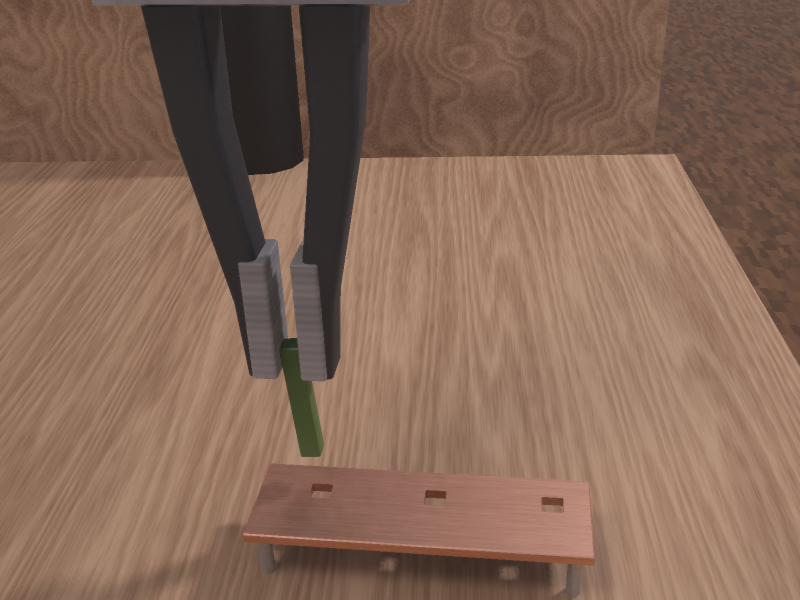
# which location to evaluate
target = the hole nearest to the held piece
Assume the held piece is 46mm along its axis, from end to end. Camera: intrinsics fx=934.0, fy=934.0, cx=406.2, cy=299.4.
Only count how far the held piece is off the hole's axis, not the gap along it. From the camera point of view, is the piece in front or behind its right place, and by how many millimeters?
Behind, 8.1 mm

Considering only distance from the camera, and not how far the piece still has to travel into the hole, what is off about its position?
It is too far from the camera

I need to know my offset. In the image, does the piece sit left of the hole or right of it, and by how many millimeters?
Left of it, 1.5 mm

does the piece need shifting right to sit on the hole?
yes

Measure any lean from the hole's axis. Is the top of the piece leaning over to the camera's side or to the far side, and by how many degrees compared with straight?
To the far side, 2 degrees.

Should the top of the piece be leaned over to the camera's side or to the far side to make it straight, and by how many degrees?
To the camera's side, 2 degrees.

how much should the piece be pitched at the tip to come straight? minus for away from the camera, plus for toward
-2°

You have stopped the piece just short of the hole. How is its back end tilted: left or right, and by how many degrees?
Left, 5°

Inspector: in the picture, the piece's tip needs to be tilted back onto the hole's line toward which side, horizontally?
Left
